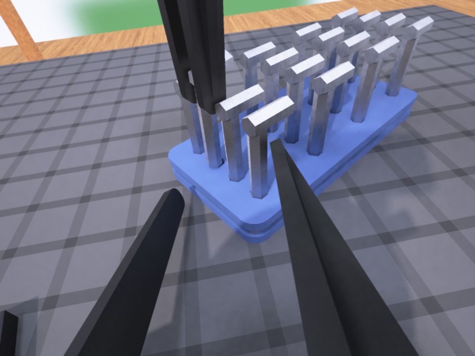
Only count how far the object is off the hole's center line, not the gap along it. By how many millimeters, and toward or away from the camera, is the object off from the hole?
2.4 mm toward the camera.
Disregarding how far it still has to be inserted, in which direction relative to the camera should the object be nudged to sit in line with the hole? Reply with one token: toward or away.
away
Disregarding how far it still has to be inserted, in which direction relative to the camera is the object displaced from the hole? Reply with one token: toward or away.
toward
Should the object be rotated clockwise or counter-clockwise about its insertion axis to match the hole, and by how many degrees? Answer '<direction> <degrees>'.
clockwise 15
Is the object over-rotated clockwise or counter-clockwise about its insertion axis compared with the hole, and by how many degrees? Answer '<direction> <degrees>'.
counter-clockwise 15
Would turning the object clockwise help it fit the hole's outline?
Yes.
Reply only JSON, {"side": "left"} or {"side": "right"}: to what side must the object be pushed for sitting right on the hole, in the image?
{"side": "right"}
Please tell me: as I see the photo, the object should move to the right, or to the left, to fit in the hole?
To the right
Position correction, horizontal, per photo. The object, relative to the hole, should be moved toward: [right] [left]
Right
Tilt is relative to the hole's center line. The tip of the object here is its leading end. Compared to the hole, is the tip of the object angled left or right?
Left.
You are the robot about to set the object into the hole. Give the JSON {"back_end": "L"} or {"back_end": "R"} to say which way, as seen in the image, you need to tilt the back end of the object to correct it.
{"back_end": "L"}
